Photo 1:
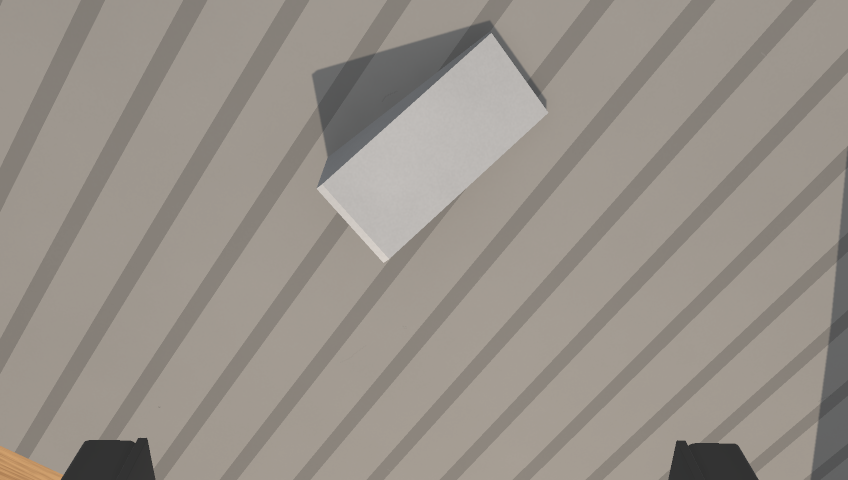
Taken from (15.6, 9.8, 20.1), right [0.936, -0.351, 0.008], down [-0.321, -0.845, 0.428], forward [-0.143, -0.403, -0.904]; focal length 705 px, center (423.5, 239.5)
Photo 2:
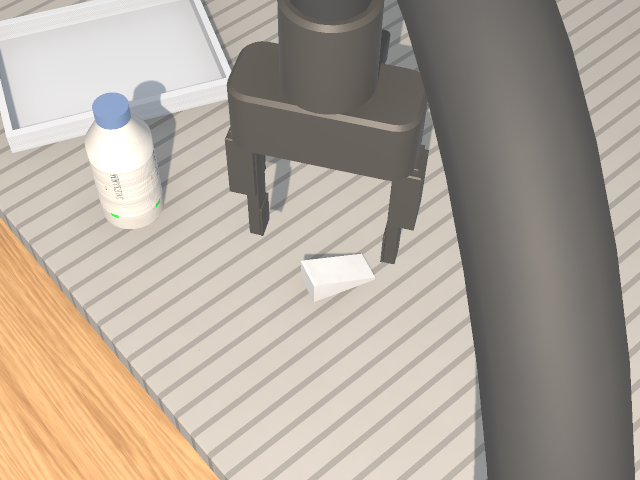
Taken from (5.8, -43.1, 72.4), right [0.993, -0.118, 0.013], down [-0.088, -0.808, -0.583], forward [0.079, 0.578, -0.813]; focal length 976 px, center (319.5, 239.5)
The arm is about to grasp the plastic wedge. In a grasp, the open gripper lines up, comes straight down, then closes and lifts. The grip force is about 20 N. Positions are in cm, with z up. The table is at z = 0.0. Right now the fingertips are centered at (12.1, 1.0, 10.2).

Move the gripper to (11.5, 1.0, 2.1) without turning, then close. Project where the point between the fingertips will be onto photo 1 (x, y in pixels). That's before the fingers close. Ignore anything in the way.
(392, 277)

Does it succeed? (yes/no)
no

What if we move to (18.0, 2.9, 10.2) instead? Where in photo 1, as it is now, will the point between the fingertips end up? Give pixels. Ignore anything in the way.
(710, 293)

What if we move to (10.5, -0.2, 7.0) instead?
(369, 433)
